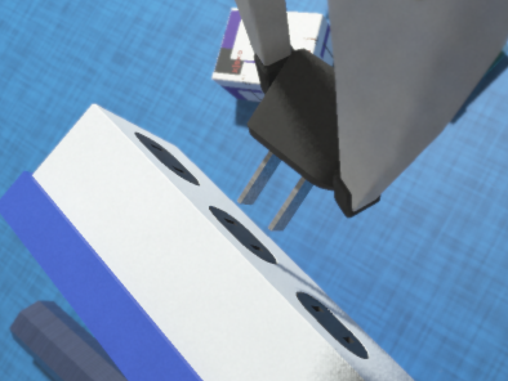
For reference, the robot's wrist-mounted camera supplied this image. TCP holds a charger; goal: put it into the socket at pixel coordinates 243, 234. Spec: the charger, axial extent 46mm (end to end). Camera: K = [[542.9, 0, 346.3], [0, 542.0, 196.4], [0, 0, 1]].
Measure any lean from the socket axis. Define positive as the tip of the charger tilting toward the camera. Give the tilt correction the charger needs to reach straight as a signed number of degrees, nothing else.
8
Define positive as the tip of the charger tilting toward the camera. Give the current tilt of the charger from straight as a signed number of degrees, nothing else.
-8
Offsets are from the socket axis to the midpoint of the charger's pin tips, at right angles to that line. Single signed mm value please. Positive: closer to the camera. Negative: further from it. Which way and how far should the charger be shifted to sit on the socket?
-16.1
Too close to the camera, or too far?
Too close.
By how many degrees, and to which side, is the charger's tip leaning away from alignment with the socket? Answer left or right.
7 degrees, right
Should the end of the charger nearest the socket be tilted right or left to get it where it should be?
left
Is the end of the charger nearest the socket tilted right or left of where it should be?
right
